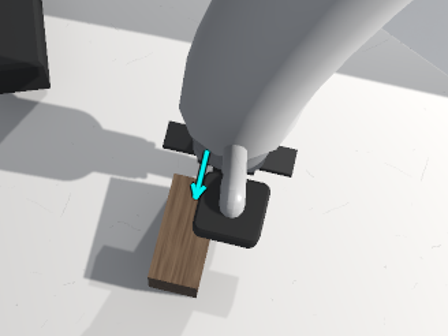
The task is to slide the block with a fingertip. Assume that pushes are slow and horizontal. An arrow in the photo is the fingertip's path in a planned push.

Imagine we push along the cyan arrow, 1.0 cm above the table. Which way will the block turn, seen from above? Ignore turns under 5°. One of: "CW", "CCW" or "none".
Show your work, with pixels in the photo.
The push goes from (207, 151) to (195, 196).
In the photo, it goes mostly down.
The center of mass is at (185, 236).
The push's line passes through the center of mass.
Pushing down, through the center of mass, slides it with almost no turn.
Answer: none
